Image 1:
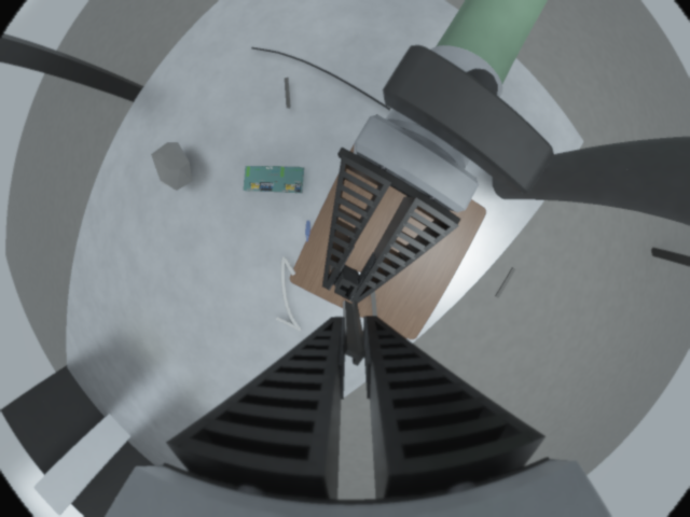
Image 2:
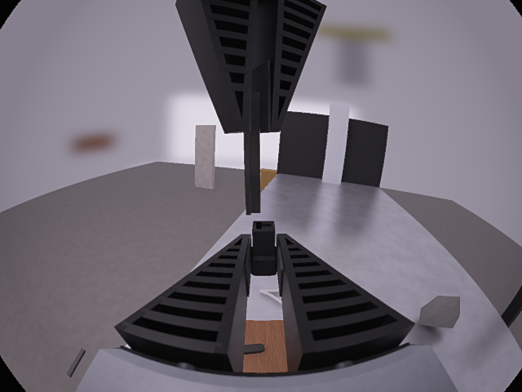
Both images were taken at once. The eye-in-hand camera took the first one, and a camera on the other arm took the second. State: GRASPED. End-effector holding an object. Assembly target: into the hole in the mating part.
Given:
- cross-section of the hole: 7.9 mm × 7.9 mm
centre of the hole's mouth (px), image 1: (346, 289)
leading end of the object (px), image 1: (348, 304)
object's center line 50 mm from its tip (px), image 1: (353, 343)
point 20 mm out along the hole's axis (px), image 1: (345, 302)
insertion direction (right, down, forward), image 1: [-0.01, -0.21, 0.98]
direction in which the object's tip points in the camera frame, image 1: [-0.04, -0.15, 0.99]
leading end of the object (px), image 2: (253, 211)
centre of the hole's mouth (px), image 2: (263, 225)
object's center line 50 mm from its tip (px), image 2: (251, 113)
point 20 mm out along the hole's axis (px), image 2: (263, 187)
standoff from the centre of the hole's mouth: 5.0 mm
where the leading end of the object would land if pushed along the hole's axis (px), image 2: (253, 220)
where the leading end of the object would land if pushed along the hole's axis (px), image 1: (348, 301)
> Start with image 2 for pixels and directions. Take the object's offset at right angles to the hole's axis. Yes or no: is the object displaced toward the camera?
No
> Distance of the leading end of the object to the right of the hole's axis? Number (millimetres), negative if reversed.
-5.0
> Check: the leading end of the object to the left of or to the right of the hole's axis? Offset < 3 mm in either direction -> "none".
left
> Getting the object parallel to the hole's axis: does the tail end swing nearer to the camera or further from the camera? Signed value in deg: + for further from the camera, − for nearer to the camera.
4
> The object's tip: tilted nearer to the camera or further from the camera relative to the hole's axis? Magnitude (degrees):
further, 4°
